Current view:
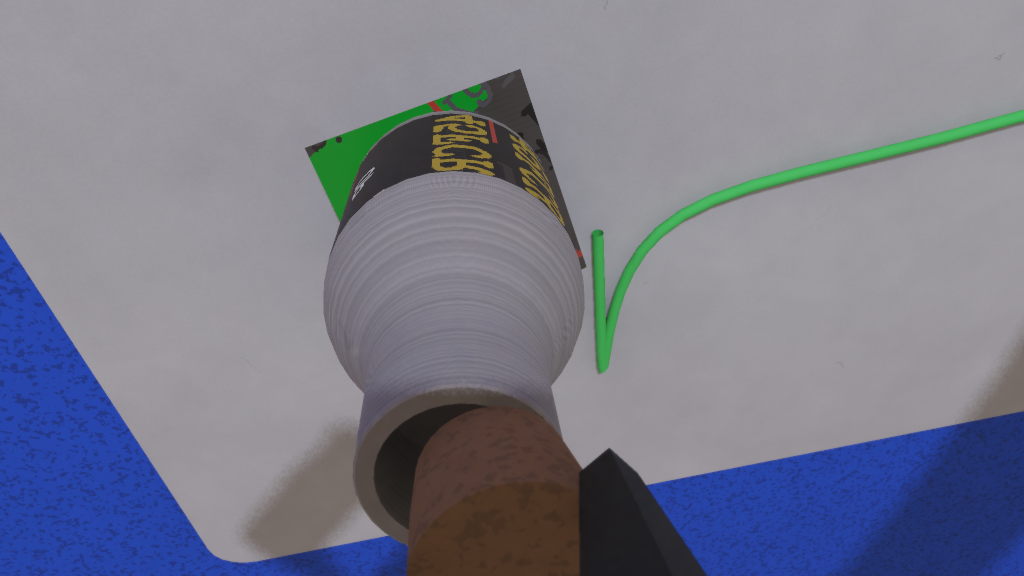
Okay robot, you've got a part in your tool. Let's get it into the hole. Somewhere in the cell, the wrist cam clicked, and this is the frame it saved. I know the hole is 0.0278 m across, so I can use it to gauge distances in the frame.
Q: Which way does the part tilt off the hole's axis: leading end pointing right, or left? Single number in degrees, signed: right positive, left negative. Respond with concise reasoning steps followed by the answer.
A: Leading end at [493, 475]
20 mm back along its center line: [512, 557]
If it were straight, that would be at [501, 570]
The difference has a component of 11.9 px right
At about 7.39 px/mm, that's 11.9 / 7.39 = 1.6 mm
Its back end leans asin(1.6 / 20) = 5° that way, so its leading end points left
Final answer: -5

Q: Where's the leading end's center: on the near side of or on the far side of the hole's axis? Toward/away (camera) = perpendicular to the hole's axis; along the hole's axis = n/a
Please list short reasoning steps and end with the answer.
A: Leading end at [493, 475], hole at [461, 476]
Gap along the axis ≈ 1.8 mm
Pushed straight in, it lands at [492, 468]
Its miss has a component of 5.1 px to the near side
Scale that way ≈ 4.99 px/mm
Offset = 5.1 / 4.99 = 1.0 mm
Final answer: Near side

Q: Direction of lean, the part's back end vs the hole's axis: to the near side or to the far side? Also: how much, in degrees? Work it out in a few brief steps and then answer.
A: Leading end at [493, 475]
20 mm back along its center line: [512, 557]
If it were straight, that would be at [501, 570]
The difference has a component of 11.4 px to the near side
At about 5.52 px/mm, that's 11.4 / 5.52 = 2.1 mm
Its back end leans asin(2.1 / 20) = 6° that way, so its leading end points to the far side
Final answer: 6° to the near side

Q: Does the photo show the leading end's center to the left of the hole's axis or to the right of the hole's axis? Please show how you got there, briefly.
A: Leading end at [493, 475], hole at [461, 476]
Gap along the axis ≈ 1.8 mm
Pushed straight in, it lands at [492, 468]
Its miss has a component of 31.9 px right
Scale that way ≈ 6.25 px/mm
Offset = 31.9 / 6.25 = 5.1 mm
Final answer: Right
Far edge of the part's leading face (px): [497, 540]
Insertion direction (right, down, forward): [-0.08, -0.44, 0.90]
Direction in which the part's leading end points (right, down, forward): [-0.16, -0.34, 0.93]
